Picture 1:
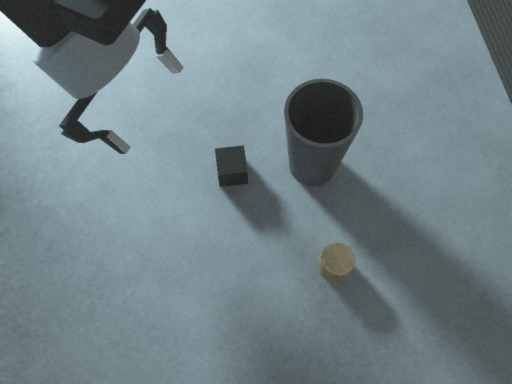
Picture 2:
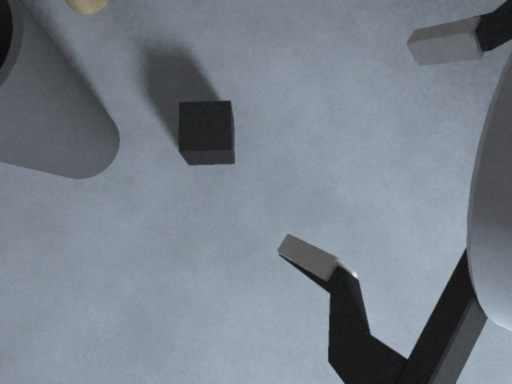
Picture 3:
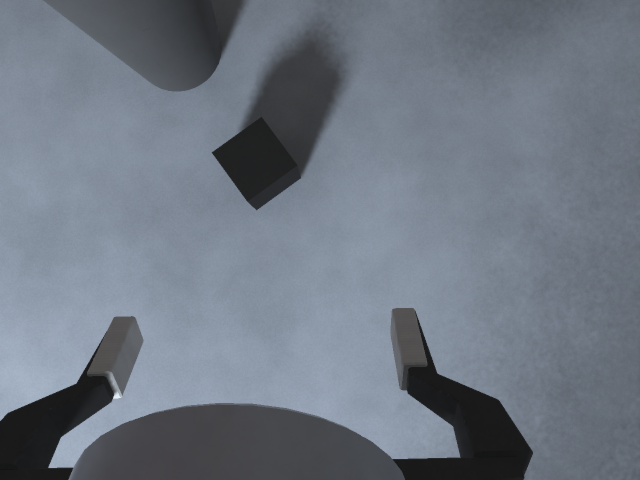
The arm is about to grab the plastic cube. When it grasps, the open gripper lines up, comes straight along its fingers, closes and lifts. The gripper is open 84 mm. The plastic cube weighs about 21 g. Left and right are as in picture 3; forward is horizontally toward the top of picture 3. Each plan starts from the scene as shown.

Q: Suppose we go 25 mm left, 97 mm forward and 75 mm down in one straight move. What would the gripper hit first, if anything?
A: Nothing

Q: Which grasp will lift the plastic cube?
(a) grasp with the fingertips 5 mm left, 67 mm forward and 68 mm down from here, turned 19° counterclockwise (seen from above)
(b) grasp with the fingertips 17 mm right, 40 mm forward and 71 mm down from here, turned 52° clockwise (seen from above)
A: (a)

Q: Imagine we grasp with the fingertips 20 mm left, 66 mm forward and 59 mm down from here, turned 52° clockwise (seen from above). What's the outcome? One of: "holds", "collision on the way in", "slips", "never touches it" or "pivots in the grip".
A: holds

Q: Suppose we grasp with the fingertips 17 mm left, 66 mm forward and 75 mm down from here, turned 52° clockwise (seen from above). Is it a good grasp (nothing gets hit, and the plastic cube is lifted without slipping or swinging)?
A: Yes

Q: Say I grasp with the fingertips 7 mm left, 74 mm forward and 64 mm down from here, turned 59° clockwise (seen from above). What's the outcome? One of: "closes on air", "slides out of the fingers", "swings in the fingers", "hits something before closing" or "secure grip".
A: hits something before closing

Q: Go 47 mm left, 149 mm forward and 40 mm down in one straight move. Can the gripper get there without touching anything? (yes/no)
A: no

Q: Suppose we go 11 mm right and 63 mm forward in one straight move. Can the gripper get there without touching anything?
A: Yes

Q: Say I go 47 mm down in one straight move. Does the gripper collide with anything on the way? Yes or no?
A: No
